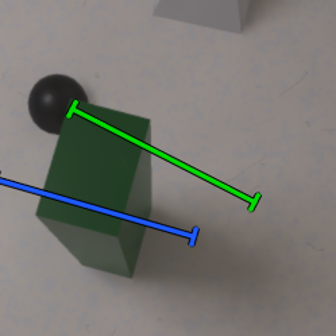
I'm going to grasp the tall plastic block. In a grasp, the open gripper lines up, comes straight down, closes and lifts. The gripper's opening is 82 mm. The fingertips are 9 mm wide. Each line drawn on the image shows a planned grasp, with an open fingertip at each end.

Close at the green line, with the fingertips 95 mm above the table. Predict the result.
A finger catches its edge, and pushes it aside.
